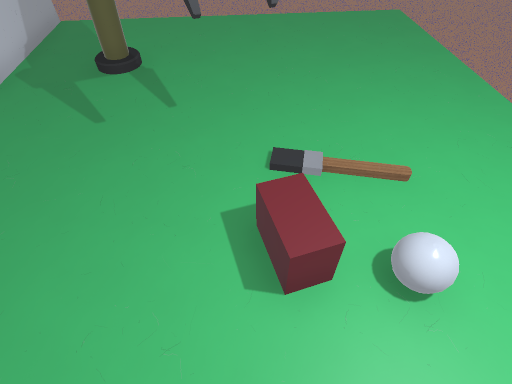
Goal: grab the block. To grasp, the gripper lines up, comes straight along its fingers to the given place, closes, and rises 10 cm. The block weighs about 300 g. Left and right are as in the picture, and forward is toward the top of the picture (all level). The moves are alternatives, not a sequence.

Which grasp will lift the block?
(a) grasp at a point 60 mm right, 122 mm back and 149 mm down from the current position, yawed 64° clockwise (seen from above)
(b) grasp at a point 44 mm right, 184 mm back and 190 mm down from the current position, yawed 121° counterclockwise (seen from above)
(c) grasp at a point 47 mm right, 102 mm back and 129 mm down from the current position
(c)

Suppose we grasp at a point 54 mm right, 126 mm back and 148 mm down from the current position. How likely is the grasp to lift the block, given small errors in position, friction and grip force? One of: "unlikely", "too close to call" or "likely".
likely
